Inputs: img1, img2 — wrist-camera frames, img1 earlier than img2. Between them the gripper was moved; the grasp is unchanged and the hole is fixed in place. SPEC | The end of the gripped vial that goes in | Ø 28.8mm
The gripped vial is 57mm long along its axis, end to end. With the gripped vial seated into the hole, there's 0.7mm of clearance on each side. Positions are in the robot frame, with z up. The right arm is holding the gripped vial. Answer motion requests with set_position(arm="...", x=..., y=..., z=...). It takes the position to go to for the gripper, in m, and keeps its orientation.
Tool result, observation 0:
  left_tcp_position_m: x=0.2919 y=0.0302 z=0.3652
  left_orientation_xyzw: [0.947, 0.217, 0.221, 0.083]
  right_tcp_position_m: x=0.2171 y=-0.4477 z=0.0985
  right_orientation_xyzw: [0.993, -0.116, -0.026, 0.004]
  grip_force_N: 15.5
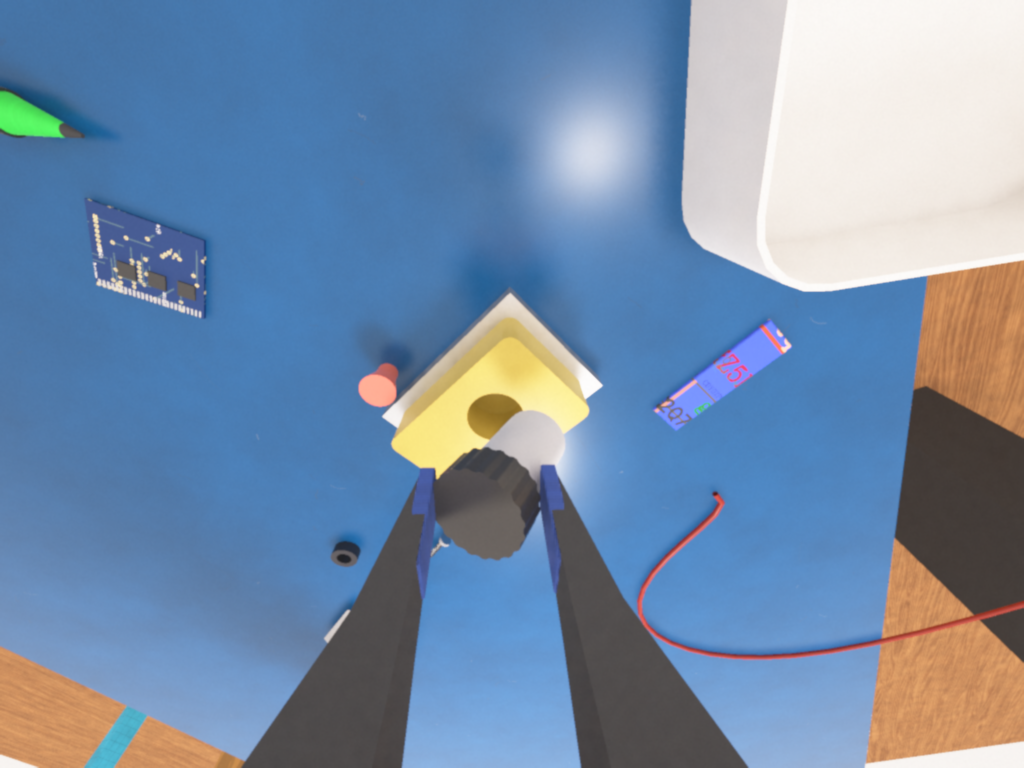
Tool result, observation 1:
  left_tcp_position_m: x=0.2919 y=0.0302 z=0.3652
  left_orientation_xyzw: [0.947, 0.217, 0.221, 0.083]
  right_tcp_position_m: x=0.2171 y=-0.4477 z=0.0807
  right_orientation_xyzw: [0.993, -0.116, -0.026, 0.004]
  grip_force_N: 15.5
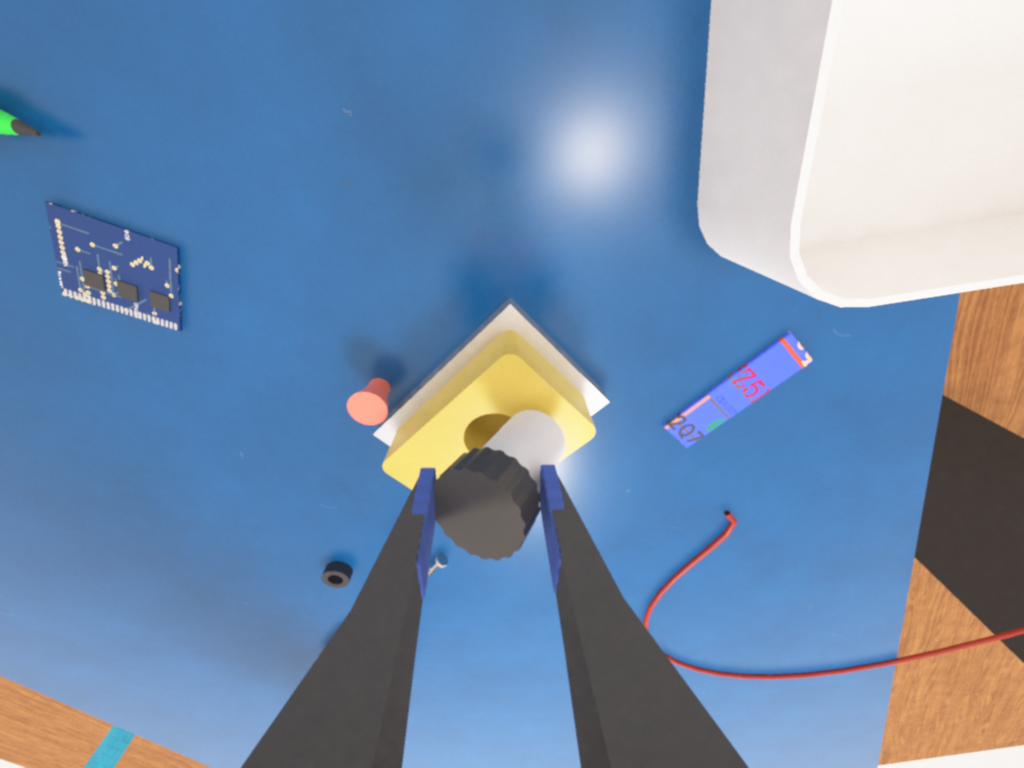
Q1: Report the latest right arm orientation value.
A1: [0.993, -0.116, -0.026, 0.004]
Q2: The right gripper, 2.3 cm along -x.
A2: set_position(arm="right", x=0.1941, y=-0.4477, z=0.0807)
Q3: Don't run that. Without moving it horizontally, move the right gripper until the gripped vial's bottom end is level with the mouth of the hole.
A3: set_position(arm="right", x=0.2171, y=-0.4477, z=0.0729)
